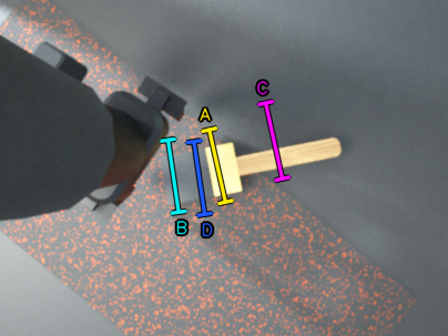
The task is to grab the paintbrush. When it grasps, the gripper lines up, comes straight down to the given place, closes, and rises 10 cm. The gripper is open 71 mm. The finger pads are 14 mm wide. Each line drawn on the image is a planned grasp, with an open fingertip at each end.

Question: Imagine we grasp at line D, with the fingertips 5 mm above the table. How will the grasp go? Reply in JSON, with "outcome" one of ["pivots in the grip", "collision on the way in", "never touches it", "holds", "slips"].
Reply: {"outcome": "holds"}
